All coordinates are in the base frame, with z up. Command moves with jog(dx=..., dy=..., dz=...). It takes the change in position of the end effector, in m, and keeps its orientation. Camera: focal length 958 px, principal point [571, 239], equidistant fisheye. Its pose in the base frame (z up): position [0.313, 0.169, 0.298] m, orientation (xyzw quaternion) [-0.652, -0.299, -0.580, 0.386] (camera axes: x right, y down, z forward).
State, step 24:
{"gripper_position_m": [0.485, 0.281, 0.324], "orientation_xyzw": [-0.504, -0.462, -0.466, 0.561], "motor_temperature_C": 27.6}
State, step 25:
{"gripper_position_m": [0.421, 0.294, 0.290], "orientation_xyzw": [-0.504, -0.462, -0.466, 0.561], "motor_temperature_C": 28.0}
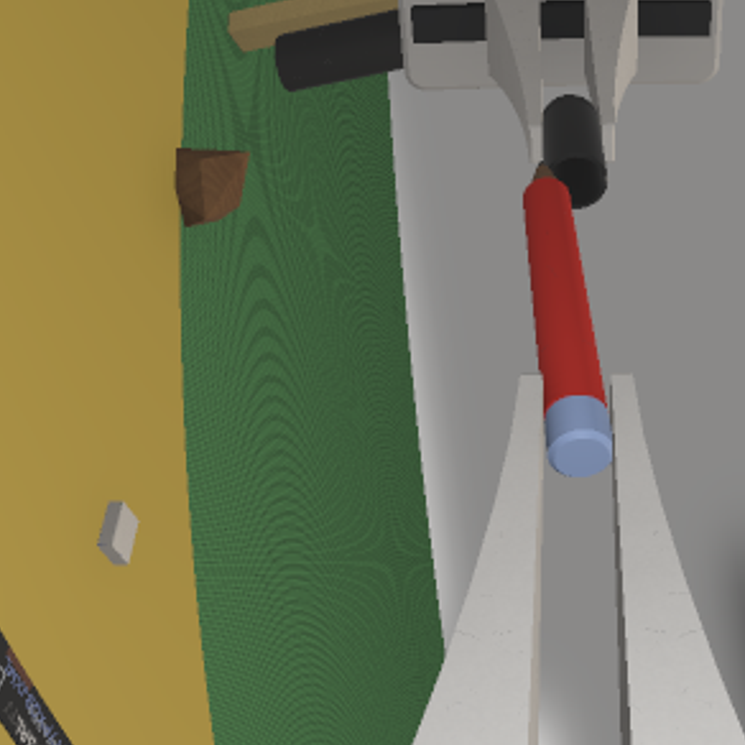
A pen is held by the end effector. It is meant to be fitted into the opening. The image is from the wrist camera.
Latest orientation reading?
[-0.504, -0.462, -0.466, 0.561]

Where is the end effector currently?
[0.421, 0.294, 0.290]
